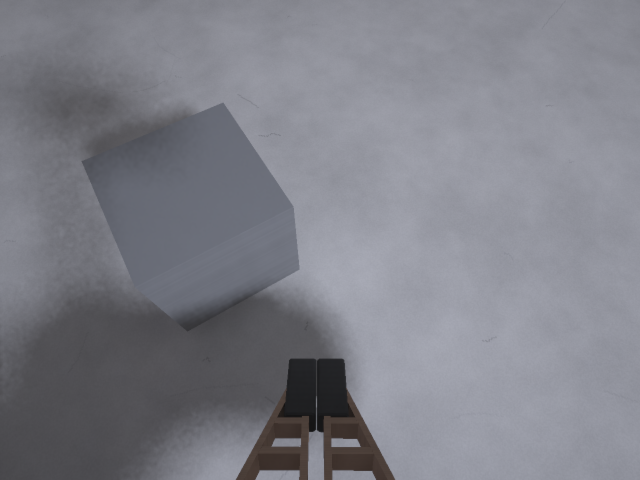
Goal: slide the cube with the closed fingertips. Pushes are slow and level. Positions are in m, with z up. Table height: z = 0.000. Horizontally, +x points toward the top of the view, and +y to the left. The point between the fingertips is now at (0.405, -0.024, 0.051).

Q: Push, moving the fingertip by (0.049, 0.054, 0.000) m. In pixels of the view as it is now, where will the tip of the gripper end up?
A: (188, 244)

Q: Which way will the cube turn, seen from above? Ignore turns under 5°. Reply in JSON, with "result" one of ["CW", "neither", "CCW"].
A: {"result": "CW"}

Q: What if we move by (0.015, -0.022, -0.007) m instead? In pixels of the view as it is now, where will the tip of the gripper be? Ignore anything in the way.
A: (373, 329)

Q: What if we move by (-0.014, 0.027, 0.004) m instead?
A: (238, 407)

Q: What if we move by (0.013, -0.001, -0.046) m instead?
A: (318, 354)
